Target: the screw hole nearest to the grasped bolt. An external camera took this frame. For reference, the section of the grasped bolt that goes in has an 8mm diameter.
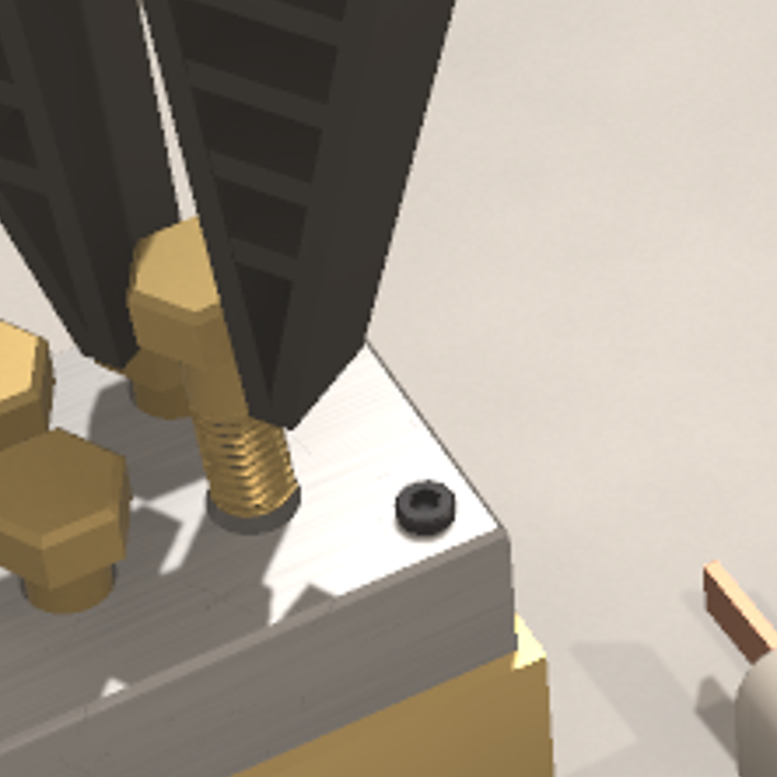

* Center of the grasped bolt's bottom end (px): [253, 488]
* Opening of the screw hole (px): [253, 498]
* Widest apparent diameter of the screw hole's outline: 97 px
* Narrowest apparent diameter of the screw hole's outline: 71 px
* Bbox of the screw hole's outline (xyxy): [204, 463, 301, 535]
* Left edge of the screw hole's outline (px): [205, 505]
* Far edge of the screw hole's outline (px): [248, 463]
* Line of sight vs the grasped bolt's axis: 45.5 deg
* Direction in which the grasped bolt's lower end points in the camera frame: [0.09, 0.63, 0.77]
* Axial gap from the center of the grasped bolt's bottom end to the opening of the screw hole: 1.5 mm
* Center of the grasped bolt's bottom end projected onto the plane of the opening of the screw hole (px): [254, 499]
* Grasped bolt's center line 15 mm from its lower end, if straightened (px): [236, 371]
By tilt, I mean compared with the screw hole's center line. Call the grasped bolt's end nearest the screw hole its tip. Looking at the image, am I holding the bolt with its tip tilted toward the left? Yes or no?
No
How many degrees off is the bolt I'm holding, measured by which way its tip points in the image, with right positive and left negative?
3.2°
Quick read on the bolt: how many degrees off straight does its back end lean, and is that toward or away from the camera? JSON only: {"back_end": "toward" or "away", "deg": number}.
{"back_end": "away", "deg": 2.6}
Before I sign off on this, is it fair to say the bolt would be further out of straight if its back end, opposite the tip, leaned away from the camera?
Yes
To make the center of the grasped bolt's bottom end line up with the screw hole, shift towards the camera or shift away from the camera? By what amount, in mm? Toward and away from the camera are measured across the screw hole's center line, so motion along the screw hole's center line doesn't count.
0.1 mm away
